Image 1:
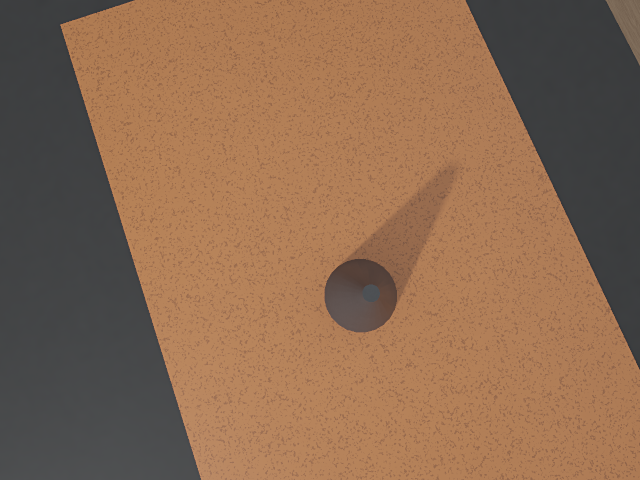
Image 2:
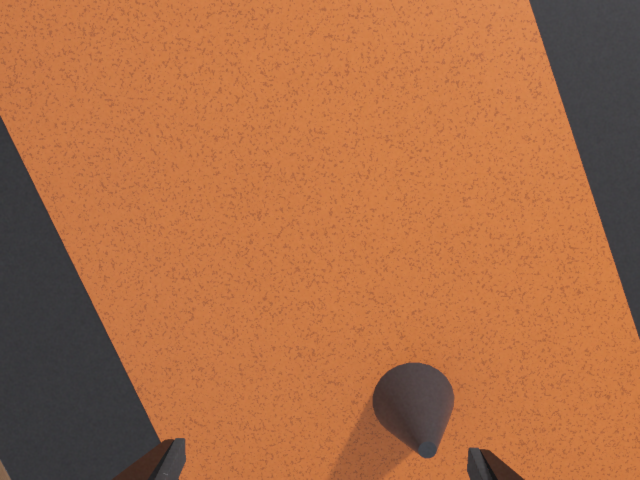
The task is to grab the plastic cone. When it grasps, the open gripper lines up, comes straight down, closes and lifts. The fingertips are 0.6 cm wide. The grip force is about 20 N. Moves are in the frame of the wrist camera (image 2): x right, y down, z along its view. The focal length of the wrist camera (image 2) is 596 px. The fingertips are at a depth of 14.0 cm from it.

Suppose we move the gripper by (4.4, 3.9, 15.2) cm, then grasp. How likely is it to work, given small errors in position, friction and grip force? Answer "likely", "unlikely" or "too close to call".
too close to call

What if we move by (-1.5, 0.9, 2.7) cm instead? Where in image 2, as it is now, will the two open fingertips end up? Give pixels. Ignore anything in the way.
(153, 448) and (388, 456)

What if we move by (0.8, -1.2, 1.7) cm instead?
(231, 379) and (482, 387)

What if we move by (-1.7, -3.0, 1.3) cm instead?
(130, 313) and (387, 320)
